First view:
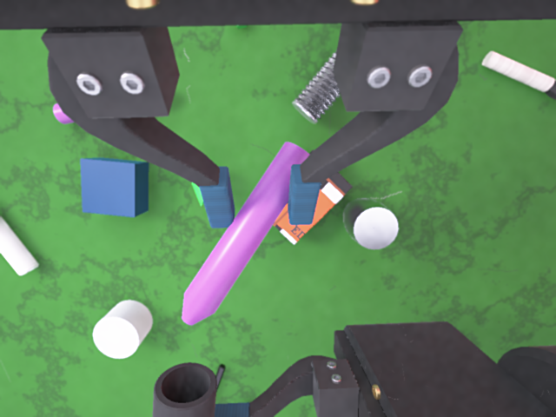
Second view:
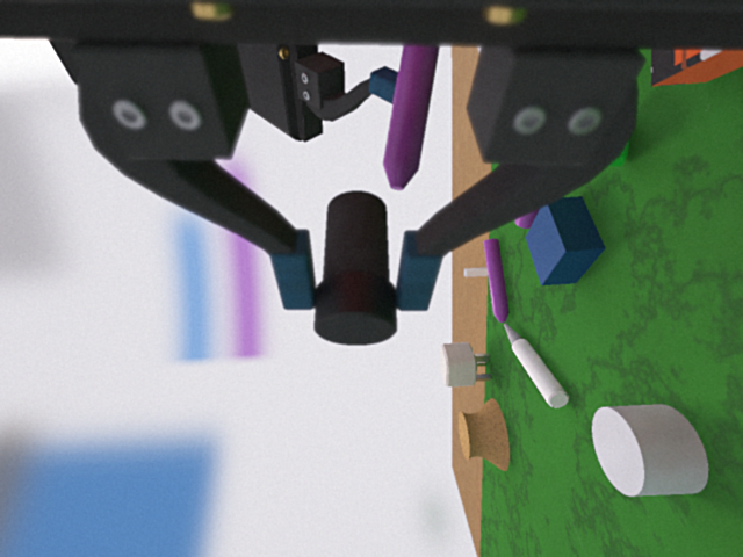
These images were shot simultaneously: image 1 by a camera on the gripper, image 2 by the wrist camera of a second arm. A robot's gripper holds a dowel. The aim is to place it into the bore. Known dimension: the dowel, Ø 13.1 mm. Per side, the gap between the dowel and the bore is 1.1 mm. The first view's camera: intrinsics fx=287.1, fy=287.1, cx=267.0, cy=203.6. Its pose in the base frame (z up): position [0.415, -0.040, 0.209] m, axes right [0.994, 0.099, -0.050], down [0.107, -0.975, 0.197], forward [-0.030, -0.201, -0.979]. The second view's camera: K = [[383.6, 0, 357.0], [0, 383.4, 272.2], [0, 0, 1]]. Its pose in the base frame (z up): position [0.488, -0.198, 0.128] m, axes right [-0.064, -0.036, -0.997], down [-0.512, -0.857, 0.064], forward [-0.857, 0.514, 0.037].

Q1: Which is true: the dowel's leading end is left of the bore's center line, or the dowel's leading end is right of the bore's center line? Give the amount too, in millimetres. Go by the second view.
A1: Right, 14 mm

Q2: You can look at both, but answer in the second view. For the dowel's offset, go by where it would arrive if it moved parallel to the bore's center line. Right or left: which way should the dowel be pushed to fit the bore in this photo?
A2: It should be pushed to the left.

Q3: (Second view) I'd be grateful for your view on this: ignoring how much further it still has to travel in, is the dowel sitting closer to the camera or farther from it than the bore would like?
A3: farther

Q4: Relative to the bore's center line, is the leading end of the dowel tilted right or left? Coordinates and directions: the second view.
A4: Left

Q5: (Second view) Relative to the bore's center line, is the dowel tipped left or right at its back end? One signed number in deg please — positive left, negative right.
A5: -11

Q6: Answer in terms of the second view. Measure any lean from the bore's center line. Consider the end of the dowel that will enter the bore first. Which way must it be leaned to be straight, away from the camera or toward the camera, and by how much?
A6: Toward the camera, 28°

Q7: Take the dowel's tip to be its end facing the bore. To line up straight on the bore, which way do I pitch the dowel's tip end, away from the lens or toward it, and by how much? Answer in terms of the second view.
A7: Toward the lens, 28°

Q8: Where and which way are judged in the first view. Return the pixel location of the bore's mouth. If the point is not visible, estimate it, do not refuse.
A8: [186, 383]

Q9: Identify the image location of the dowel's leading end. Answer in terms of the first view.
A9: [187, 320]

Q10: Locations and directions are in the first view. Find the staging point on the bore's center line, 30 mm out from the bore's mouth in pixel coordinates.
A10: [192, 296]

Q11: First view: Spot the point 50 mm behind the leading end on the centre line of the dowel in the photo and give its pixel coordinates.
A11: [264, 205]

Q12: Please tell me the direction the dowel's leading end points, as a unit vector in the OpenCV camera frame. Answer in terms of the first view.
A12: [-0.55, 0.83, -0.04]

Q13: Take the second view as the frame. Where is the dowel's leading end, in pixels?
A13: [396, 188]

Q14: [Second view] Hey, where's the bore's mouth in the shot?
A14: [357, 210]

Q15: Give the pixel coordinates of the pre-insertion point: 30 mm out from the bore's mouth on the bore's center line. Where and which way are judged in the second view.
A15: [357, 146]

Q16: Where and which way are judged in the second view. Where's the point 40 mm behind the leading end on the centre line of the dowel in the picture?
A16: [415, 78]

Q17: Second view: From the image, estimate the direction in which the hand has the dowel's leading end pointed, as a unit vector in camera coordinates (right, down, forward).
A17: [-0.17, 0.98, -0.04]

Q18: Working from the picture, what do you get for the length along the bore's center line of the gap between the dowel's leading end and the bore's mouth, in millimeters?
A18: 13 mm

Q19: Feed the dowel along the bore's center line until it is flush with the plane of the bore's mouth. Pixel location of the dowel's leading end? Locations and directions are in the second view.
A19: [398, 218]

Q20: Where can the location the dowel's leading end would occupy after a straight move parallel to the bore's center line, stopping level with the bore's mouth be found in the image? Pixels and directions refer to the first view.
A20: [185, 353]
